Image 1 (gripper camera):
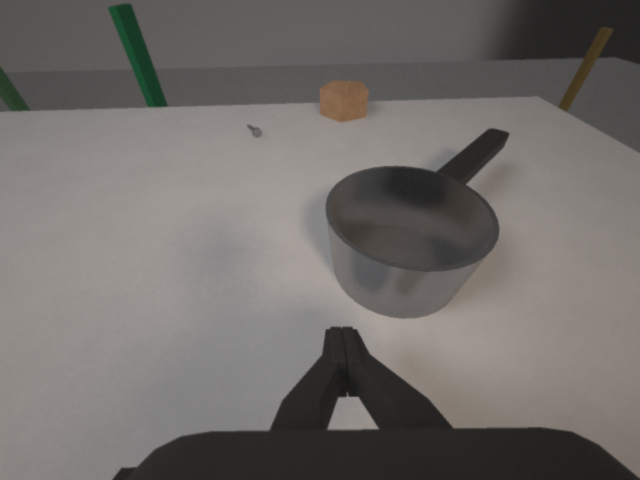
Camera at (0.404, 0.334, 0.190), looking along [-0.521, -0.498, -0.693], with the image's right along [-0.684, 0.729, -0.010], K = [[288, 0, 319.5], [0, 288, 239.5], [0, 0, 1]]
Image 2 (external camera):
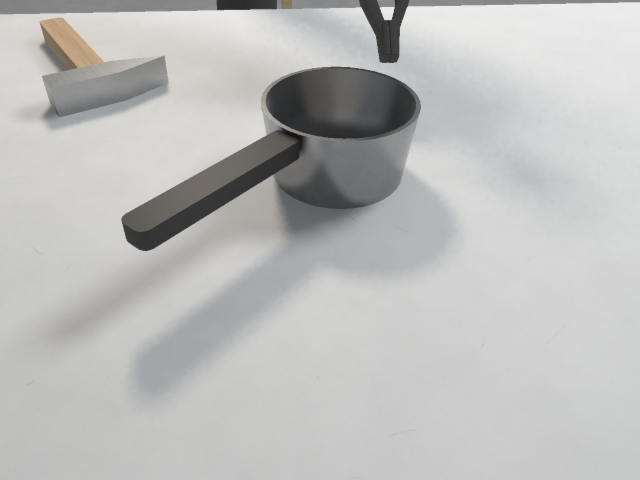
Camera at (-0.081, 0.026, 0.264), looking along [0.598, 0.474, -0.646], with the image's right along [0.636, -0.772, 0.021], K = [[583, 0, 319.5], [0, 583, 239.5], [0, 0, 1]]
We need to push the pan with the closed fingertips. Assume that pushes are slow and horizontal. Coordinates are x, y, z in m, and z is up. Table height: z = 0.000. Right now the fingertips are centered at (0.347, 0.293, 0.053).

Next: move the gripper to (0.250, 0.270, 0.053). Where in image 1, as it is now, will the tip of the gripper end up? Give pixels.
(403, 226)

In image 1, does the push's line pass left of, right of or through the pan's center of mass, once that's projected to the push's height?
Through it

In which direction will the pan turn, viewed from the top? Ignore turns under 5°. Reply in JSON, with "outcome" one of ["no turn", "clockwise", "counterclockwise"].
{"outcome": "no turn"}
